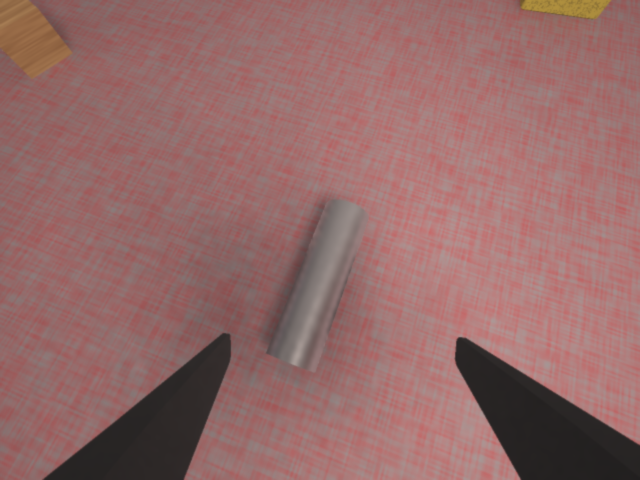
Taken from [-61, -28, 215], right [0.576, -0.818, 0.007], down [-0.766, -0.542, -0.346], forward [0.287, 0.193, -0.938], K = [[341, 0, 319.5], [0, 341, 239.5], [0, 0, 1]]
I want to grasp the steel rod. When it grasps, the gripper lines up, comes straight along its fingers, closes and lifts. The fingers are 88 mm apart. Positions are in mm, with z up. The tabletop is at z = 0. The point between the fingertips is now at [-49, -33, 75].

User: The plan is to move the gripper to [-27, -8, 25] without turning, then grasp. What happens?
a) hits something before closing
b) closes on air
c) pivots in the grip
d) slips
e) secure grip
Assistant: d
